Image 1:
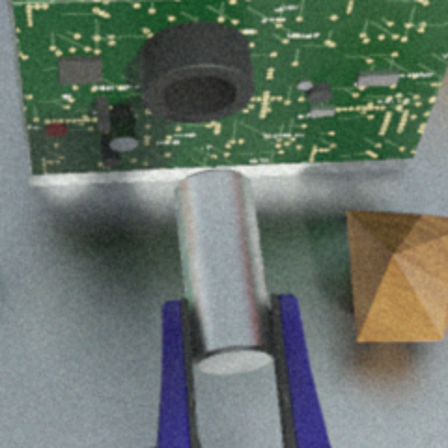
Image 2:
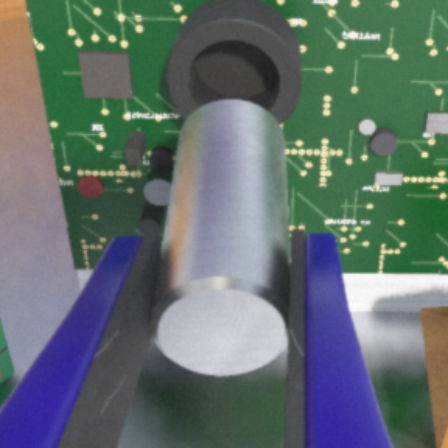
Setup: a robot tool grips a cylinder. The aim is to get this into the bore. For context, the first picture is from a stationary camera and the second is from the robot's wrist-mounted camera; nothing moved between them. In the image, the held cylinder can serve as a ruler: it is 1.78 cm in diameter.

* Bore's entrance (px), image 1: (198, 96)
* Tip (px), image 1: (212, 183)
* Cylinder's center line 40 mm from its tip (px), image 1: (232, 350)
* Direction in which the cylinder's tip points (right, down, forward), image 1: [-0.10, -0.93, 0.37]
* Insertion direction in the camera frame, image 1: [-0.06, -0.91, 0.41]
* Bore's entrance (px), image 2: (234, 83)
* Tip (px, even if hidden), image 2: (232, 141)
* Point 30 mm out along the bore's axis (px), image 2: (221, 166)
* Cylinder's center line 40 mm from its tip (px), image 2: (223, 316)
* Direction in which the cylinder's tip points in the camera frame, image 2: [-0.06, -0.60, 0.80]
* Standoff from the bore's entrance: 23.8 mm
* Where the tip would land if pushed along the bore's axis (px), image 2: (240, 78)
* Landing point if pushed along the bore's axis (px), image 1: (204, 93)

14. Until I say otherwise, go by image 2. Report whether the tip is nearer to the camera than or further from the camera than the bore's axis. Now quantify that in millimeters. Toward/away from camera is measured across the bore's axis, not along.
Nearer, 1.2 mm

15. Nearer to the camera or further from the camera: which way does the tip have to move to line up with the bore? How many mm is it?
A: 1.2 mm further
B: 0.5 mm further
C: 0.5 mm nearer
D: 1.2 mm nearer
A

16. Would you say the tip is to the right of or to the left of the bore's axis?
Right

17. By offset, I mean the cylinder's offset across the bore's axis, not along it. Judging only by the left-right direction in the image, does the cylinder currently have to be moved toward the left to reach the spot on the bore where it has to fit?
Yes

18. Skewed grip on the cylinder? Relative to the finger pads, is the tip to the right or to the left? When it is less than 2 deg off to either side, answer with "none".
Left

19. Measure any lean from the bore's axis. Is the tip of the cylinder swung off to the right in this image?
No.

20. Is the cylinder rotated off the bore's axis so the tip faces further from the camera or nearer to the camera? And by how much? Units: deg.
Nearer, 2.3 deg

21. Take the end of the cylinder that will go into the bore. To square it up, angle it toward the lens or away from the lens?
Away from the lens

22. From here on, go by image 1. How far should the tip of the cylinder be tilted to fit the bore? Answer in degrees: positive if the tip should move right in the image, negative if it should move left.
+1.9°

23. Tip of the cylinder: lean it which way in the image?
Right

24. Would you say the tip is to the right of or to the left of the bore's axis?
Right

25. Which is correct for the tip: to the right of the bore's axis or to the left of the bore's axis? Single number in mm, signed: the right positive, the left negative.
1.4
